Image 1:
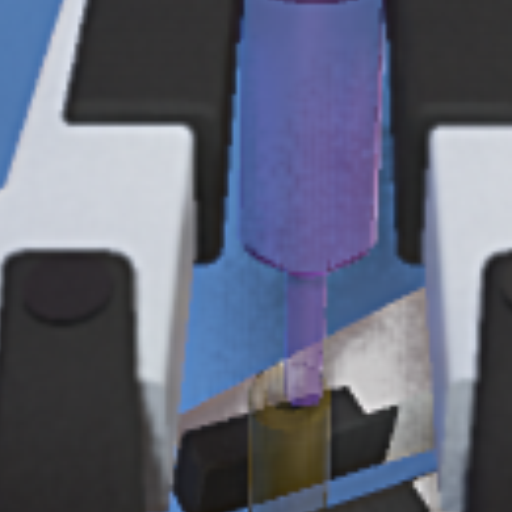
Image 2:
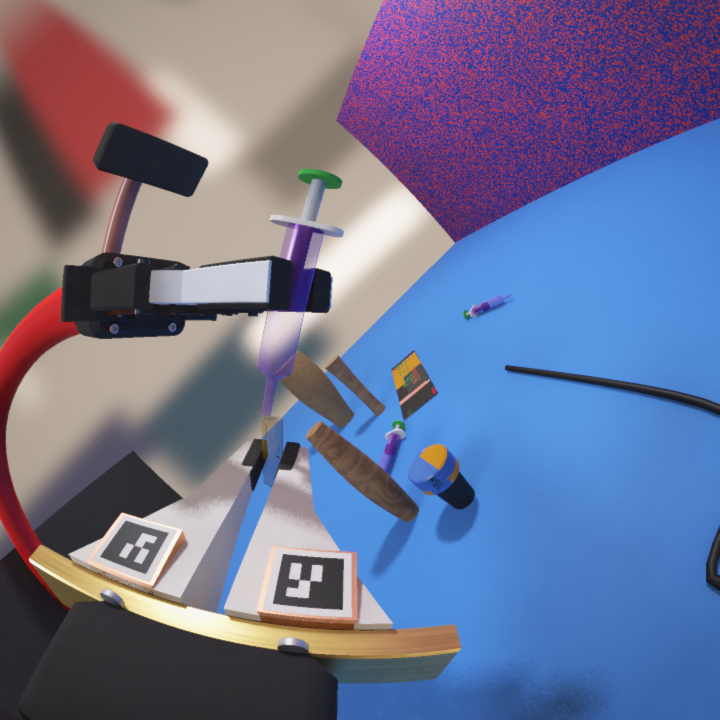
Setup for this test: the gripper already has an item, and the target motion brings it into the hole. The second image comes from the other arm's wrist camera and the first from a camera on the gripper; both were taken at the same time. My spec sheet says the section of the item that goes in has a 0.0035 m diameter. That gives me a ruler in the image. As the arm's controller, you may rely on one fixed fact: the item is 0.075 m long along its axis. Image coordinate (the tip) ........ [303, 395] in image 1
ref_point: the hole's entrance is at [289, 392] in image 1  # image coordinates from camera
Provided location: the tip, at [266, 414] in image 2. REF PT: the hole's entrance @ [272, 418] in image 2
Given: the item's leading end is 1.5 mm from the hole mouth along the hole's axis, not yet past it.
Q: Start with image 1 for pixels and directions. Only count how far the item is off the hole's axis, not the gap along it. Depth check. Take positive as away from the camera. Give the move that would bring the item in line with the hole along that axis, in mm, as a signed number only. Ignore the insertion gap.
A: +1.5
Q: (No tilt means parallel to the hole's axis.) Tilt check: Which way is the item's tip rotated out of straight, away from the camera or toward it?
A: The tip is rotated 12° toward the camera.
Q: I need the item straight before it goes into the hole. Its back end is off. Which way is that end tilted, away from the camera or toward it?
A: Away from the camera.
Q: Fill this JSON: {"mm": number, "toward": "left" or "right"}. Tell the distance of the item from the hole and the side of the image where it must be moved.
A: {"mm": 1.2, "toward": "left"}
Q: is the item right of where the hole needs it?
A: yes
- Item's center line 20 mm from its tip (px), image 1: [308, 183]
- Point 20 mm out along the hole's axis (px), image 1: [290, 218]
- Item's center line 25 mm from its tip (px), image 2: [280, 339]
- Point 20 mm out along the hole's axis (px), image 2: [273, 357]
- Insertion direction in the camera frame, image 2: [-0.06, 0.99, 0.12]
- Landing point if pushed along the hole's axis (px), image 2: [266, 418]
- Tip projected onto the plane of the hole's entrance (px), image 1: [303, 407]
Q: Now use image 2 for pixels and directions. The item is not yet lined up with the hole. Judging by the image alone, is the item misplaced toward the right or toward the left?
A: Toward the left
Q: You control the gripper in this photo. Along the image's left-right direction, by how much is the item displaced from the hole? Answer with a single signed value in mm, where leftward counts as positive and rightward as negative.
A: +1.9 mm
